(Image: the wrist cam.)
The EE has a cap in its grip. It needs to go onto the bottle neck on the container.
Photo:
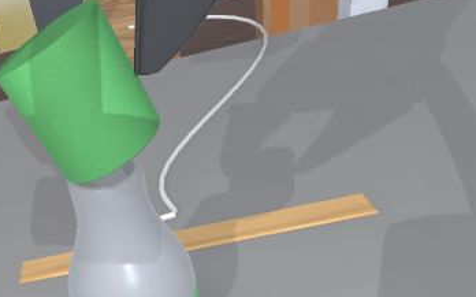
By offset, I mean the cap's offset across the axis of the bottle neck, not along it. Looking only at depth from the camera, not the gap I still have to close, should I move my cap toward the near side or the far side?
Toward the far side.
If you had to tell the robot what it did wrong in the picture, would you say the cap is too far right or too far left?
I'd say it's too far right.
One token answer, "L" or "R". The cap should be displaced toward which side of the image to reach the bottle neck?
L
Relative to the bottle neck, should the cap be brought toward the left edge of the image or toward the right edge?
It should be brought toward the left edge.
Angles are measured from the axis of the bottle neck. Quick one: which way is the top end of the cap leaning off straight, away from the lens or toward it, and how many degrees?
Away from the lens, 2°
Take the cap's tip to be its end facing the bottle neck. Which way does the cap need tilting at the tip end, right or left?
Left
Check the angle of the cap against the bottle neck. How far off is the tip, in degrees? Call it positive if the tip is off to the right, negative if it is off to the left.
+19°
